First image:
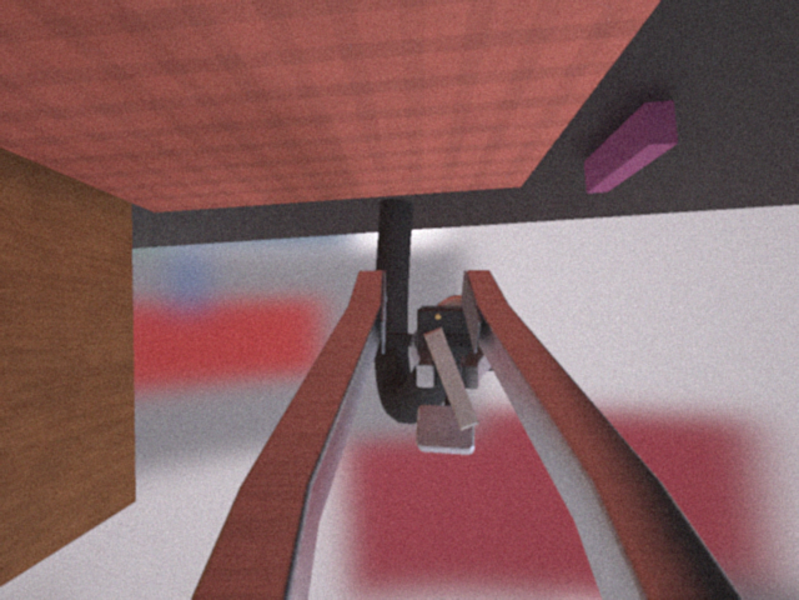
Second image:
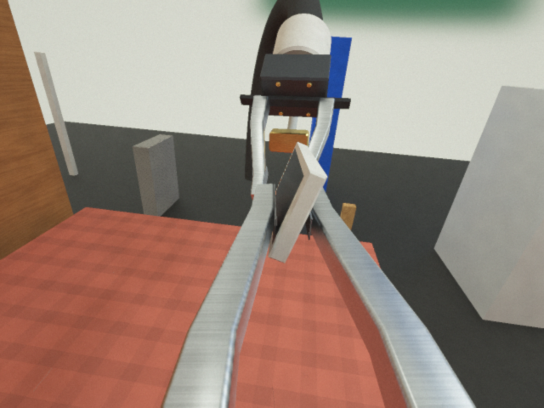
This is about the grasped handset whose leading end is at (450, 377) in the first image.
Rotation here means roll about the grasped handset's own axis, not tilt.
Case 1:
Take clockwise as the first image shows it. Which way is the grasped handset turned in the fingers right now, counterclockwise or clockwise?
Counterclockwise

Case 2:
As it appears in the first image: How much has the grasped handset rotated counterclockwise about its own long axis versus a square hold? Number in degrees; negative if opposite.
+22.3

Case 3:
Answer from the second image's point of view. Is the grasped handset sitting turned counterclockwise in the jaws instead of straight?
No
